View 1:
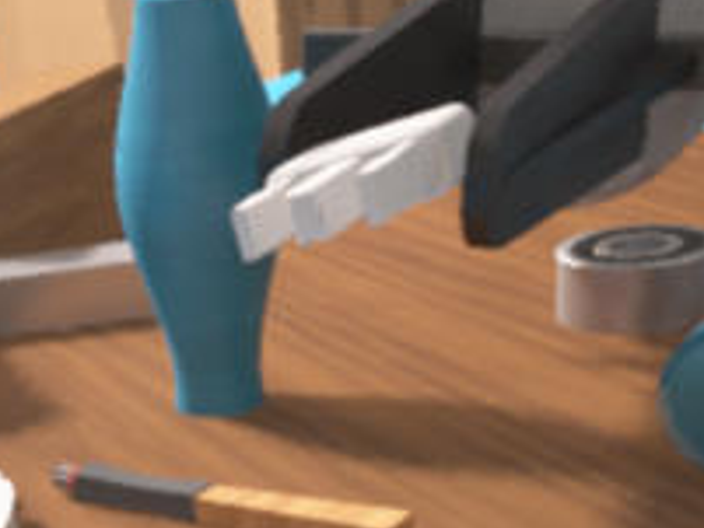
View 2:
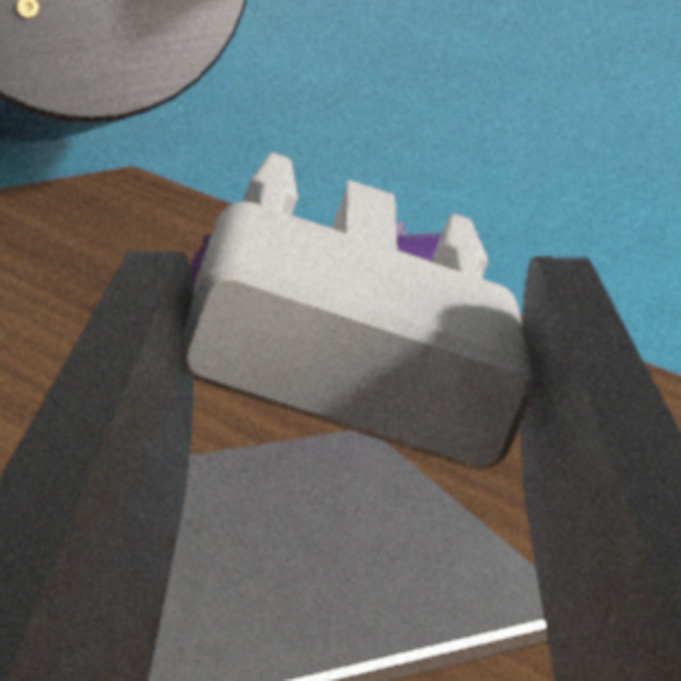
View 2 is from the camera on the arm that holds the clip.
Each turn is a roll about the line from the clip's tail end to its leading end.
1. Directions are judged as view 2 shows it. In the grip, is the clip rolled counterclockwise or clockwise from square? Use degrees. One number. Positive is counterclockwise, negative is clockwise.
-19
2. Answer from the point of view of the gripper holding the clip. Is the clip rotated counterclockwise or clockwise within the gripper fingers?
clockwise
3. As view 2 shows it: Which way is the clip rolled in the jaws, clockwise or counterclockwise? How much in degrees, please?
19 degrees clockwise
